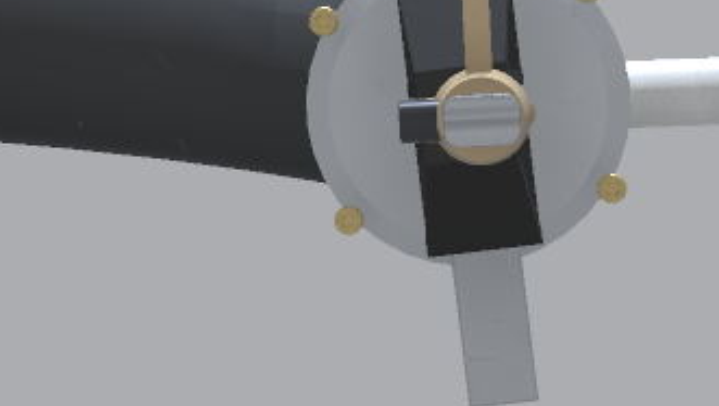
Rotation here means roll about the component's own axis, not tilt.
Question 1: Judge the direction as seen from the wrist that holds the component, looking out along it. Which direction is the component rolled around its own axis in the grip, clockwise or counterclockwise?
counterclockwise
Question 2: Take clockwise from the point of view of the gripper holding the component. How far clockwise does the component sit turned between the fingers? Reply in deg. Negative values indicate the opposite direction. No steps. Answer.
-4
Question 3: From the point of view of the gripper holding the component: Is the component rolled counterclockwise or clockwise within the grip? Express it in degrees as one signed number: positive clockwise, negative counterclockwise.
-4
